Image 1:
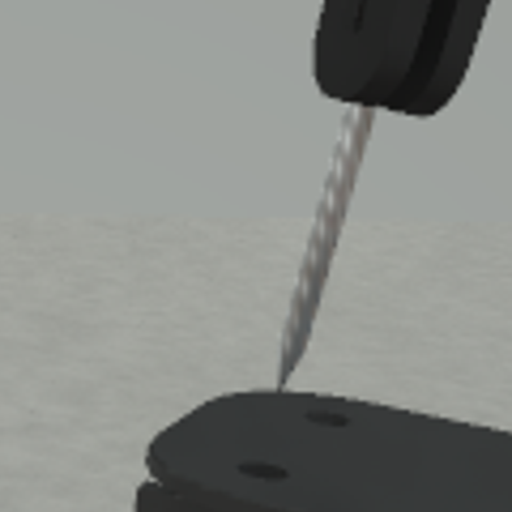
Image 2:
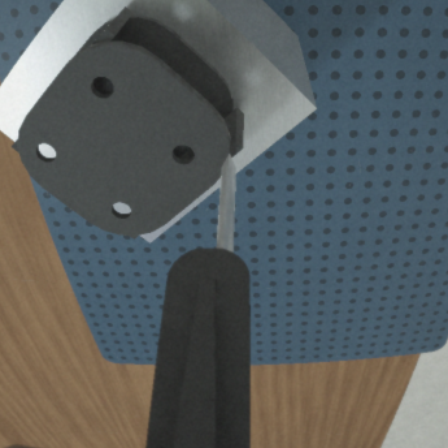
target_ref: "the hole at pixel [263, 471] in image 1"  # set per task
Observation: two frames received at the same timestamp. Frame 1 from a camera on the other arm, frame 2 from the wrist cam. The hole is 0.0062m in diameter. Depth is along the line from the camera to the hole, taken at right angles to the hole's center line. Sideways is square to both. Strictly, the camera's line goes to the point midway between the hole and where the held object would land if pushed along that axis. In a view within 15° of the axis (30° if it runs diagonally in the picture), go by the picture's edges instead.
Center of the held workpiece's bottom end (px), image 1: (279, 389)
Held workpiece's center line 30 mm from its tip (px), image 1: (346, 161)
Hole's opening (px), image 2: (102, 87)
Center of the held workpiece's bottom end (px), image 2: (229, 154)
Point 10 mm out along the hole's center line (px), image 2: (91, 105)
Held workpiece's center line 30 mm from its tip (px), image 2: (225, 240)
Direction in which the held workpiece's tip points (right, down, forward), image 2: [0.00, -0.66, 0.75]
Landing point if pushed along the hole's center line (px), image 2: (229, 154)
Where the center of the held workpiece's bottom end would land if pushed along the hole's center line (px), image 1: (279, 390)
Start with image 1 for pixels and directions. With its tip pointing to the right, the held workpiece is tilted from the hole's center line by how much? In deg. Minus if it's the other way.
-5.9
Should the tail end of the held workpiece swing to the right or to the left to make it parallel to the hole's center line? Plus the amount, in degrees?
Left, 5.9 deg
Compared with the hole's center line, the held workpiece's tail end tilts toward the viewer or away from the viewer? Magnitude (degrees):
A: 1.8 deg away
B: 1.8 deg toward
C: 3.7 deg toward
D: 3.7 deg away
D
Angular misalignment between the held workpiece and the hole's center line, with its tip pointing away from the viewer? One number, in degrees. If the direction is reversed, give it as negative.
-3.7
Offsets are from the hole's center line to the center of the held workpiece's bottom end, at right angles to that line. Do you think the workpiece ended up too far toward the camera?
No
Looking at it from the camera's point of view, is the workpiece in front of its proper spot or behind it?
behind
